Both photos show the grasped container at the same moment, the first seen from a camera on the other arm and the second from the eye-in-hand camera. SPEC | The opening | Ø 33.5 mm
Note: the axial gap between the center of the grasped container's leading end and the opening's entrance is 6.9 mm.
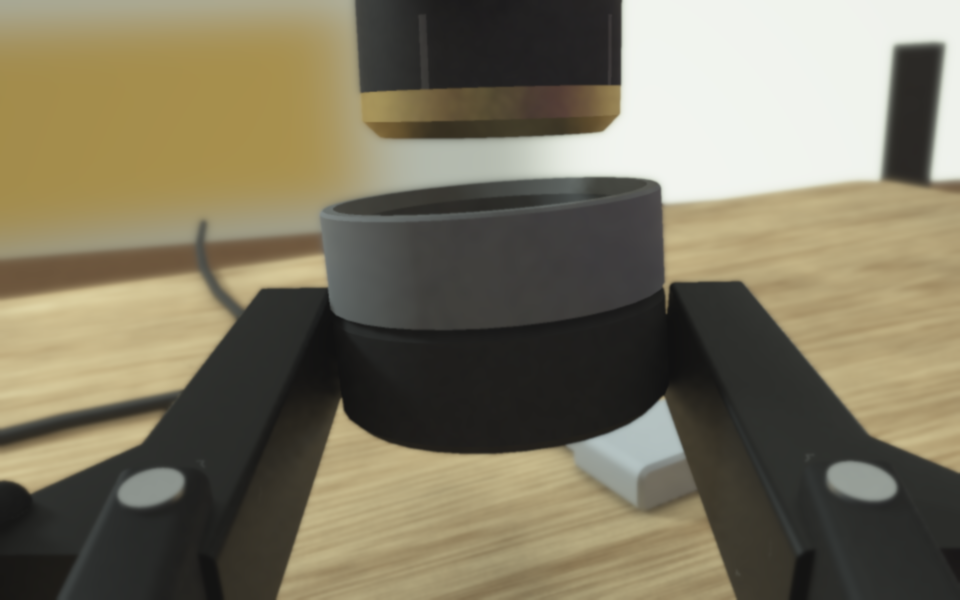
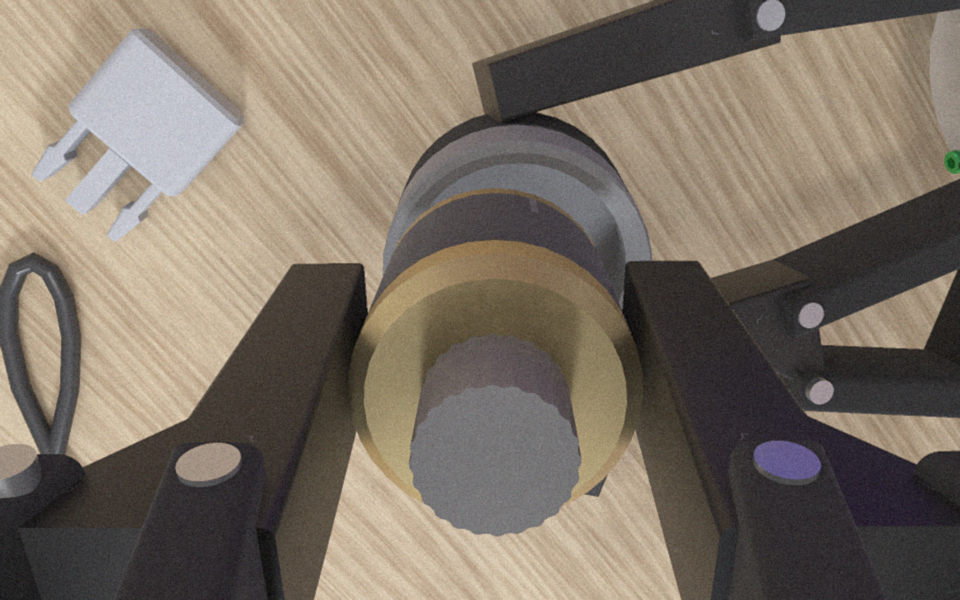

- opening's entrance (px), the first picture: (489, 193)
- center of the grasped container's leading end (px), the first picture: (491, 134)
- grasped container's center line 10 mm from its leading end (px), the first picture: (489, 49)
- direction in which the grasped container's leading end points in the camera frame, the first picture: [0.03, 0.97, 0.23]
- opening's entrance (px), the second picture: (517, 275)
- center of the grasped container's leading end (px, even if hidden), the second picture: (495, 293)
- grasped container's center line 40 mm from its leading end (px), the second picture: (494, 425)
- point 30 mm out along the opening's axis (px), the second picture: (523, 367)
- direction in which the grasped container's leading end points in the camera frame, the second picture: [0.02, -0.34, 0.94]
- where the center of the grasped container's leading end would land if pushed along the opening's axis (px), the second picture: (495, 275)
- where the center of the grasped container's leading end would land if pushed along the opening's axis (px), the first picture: (495, 191)

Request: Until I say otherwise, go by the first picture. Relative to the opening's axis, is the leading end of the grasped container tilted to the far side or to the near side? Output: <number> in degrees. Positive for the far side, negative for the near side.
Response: 1

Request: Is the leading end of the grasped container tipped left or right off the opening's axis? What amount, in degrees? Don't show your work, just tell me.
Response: left, 3°

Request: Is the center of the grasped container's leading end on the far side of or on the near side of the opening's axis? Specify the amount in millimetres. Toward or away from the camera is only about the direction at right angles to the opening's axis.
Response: far side, 3.2 mm

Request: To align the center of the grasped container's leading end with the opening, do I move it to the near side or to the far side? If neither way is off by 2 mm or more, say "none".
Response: near side

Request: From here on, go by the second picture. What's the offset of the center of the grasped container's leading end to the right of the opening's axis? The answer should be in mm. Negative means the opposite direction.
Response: -3.3

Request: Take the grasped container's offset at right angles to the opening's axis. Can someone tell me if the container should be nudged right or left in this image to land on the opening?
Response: It should be nudged right.

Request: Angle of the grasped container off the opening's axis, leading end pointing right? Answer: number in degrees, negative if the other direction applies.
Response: 0

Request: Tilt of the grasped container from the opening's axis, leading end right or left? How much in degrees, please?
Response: 0°
